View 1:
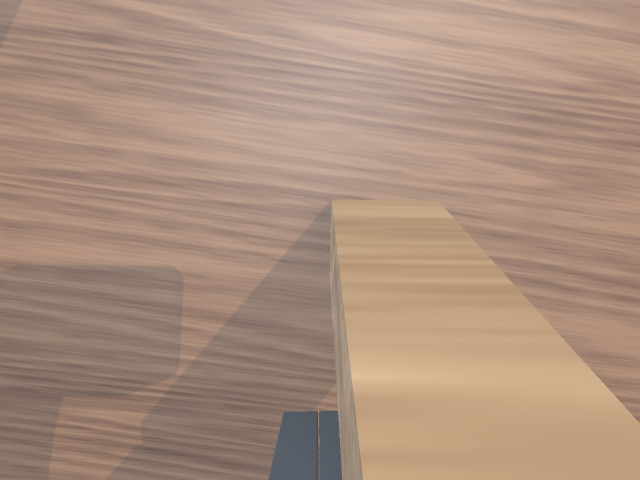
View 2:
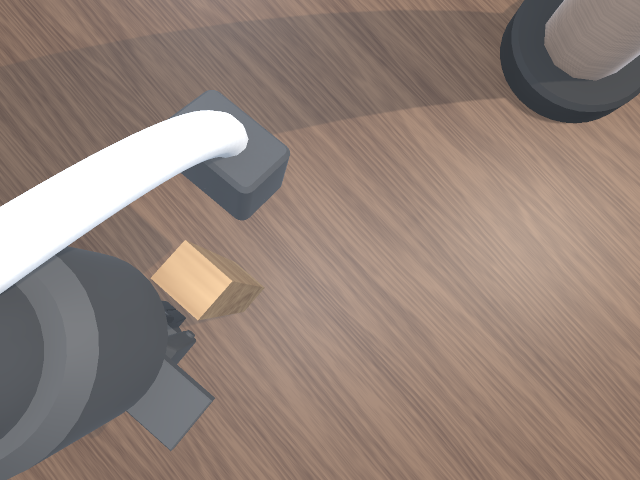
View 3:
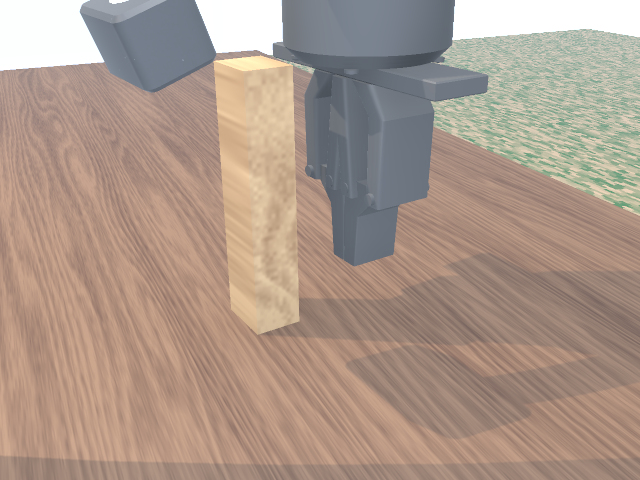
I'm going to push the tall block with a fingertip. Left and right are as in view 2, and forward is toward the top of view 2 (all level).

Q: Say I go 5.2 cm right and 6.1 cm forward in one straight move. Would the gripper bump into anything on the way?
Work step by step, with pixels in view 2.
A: Path of the gripper's tip: [164, 323] to [261, 213]
Height above the table: 2.3 cm to 2.3 cm
After 0.9 cm, the body of the gripper hits the tall block at [180, 303].
Answer: Yes.
